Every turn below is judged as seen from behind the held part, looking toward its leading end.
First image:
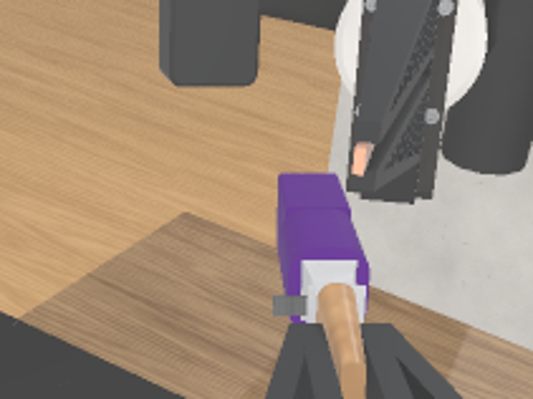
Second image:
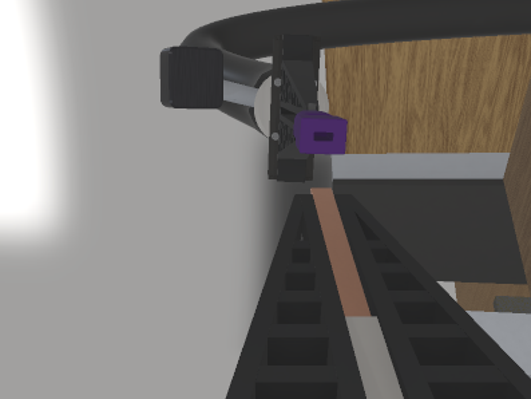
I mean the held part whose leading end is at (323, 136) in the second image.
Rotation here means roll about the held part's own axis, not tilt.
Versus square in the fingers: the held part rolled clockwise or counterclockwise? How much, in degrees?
0 degrees
